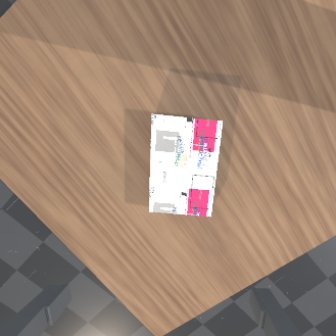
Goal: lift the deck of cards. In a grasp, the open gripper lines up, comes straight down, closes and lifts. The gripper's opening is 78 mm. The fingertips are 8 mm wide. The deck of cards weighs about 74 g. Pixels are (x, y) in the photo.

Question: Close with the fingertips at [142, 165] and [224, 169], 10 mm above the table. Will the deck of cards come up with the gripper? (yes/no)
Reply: yes
